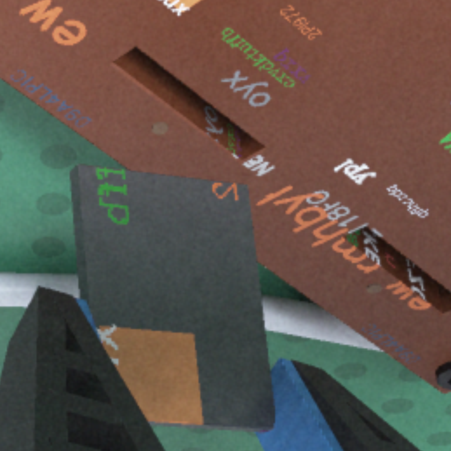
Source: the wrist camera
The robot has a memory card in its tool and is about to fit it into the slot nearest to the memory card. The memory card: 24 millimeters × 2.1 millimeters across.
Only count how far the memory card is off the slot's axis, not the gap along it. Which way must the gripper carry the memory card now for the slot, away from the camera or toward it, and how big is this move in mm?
Toward the camera, 1.4 mm.

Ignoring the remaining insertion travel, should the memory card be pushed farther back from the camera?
No.

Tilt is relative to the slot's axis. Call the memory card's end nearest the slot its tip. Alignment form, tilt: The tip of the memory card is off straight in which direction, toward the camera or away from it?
The tip is off straight by 18° toward the camera.

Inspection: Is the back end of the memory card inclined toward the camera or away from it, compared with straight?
The back end is inclined 18° away from the camera.

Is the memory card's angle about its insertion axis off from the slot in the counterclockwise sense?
Yes.

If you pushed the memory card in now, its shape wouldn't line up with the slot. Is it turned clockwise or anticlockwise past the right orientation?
It's turned anticlockwise past it.

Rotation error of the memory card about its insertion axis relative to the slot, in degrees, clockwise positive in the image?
-20

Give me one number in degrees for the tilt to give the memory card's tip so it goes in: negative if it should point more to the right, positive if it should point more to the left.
-3°

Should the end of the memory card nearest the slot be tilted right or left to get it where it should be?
right

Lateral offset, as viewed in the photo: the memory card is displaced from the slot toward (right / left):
Left

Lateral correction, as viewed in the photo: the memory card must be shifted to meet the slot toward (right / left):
Right
